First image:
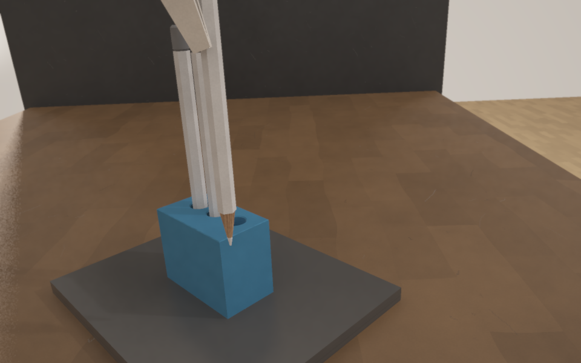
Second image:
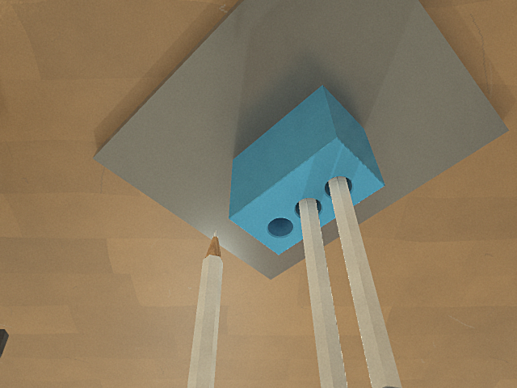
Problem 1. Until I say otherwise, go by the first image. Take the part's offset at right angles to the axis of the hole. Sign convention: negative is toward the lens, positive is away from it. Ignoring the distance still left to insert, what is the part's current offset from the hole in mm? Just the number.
-27.8
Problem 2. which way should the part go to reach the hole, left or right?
right
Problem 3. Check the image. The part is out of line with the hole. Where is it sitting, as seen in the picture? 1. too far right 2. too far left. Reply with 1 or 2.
2
